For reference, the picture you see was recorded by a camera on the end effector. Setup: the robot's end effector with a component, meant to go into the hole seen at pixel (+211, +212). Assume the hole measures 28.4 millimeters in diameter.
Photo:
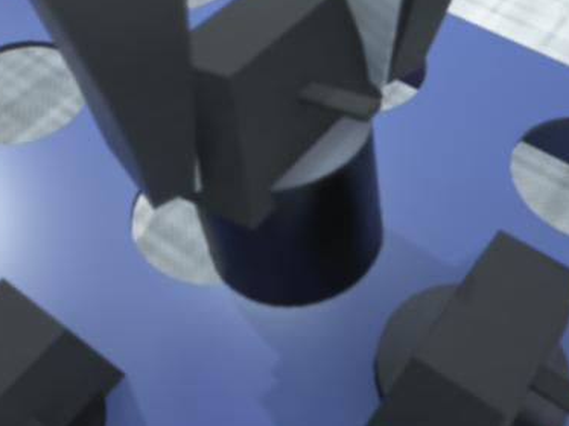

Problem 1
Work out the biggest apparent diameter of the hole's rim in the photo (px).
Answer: 163 px
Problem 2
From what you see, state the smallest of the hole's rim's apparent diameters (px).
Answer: 133 px
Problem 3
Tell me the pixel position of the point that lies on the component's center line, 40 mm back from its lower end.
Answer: (252, 27)
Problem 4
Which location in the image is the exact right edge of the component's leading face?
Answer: (378, 231)
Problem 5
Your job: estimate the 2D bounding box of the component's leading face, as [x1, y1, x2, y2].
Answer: [217, 189, 379, 307]
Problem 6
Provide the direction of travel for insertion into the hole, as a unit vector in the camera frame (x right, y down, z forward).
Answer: [0.02, 0.60, 0.80]
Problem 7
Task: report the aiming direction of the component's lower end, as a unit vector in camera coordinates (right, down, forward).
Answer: [0.18, 0.75, 0.63]
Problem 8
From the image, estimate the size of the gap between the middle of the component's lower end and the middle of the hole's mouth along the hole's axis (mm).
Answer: 4 mm
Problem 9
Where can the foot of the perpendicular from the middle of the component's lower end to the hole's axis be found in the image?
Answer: (210, 199)
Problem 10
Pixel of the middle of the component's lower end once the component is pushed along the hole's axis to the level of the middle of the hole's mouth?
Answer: (296, 255)
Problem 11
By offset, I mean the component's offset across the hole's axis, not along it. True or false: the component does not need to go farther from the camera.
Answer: False
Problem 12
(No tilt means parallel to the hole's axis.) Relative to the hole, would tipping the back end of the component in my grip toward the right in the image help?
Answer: Yes
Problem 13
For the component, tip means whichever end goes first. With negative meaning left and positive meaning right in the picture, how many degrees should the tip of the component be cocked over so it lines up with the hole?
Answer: -9°
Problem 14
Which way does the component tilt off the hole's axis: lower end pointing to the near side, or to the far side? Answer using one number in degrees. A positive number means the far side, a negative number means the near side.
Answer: -13
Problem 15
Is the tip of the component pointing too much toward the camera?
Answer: Yes
